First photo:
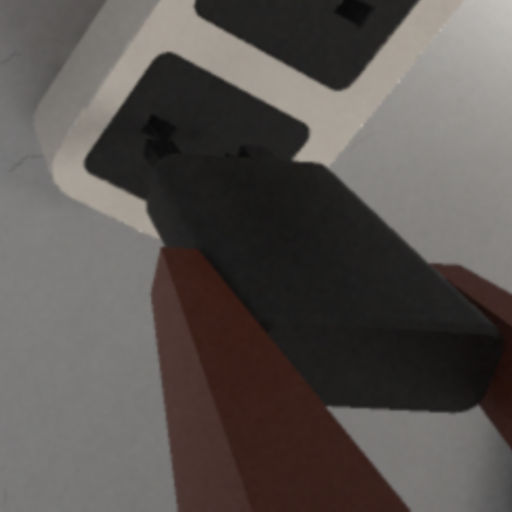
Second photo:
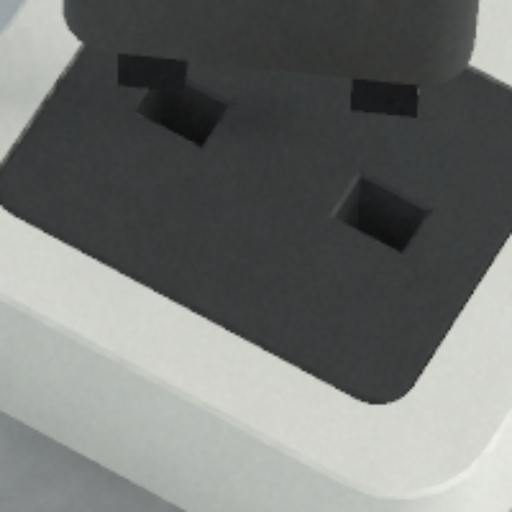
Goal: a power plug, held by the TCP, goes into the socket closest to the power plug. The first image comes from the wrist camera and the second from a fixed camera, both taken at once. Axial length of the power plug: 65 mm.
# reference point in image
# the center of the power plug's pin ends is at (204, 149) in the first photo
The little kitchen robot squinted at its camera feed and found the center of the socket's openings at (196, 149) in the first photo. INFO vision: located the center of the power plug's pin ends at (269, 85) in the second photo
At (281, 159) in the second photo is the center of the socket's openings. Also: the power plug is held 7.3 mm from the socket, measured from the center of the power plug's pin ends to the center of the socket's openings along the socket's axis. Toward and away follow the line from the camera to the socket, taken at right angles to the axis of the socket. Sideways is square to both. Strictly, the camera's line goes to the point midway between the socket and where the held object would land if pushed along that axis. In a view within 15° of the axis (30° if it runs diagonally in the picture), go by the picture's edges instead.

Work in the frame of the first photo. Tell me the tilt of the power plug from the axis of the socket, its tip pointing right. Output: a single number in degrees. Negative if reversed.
0

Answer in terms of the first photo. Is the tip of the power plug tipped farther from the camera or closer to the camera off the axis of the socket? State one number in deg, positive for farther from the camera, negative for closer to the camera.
0

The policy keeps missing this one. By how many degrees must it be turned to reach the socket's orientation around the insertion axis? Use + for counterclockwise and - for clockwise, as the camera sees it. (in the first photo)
-24°

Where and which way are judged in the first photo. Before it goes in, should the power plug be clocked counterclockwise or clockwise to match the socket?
clockwise

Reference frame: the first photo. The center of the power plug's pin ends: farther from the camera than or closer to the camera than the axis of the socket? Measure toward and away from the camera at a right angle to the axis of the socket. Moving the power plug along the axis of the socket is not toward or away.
closer
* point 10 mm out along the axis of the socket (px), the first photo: (212, 170)
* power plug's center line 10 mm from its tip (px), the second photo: (271, 33)
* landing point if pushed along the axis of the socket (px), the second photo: (268, 122)
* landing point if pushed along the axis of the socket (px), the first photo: (192, 134)

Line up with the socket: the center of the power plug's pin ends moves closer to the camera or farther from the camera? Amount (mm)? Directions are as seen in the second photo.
4.0 mm closer

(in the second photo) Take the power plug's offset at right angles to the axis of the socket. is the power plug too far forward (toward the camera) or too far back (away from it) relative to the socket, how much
too far back, 4.0 mm
